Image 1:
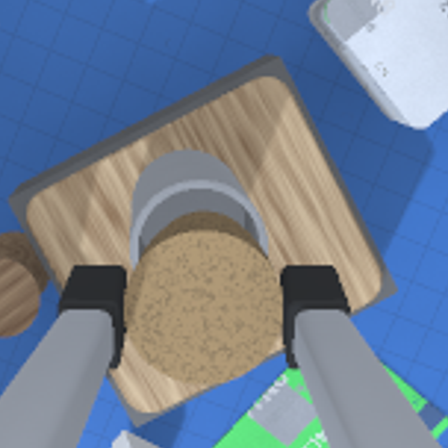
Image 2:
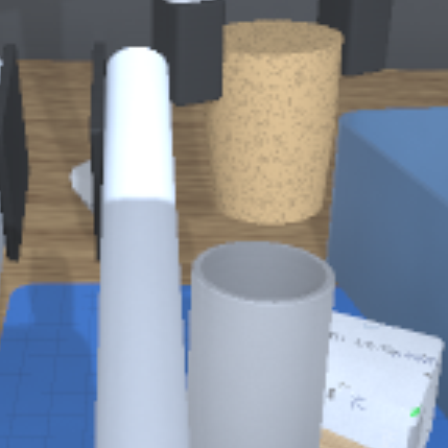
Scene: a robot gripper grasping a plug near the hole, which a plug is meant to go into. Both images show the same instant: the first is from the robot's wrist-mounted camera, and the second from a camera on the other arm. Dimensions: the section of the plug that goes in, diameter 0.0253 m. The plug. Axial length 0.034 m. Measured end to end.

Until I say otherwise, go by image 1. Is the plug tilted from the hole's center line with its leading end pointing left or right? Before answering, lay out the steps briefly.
Leading end at [204, 264]
30 mm back along its center line: [203, 302]
If it were straight, that would be at [214, 301]
The difference has a component of 10.7 px left
At about 5.86 px/mm, that's 10.7 / 5.86 = 1.8 mm
Its back end leans asin(1.8 / 30) = 3° that way, so its leading end points right
Answer: right
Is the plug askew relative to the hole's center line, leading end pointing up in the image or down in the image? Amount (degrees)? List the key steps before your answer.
Leading end at [204, 264]
30 mm back along its center line: [203, 302]
If it were straight, that would be at [214, 301]
The difference has a component of 1.1 px down in the image
At about 5.66 px/mm, that's 1.1 / 5.66 = 0.2 mm
Its back end leans asin(0.2 / 30) = 0° that way
Answer: 0°
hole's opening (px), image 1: [199, 248]
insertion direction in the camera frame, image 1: [-0.06, -0.08, 0.99]
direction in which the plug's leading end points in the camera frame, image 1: [0.00, -0.09, 1.00]
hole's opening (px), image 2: [263, 269]
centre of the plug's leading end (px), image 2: [268, 201]
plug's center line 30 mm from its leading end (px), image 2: [270, 58]
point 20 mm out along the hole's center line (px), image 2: [268, 180]
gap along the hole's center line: 15.4 mm
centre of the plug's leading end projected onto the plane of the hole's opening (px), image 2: [263, 269]
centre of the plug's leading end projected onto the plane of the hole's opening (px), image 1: [199, 248]
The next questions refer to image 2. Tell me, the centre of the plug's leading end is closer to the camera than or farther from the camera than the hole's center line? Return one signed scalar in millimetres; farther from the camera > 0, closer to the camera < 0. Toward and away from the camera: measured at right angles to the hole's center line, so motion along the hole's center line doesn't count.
0.0
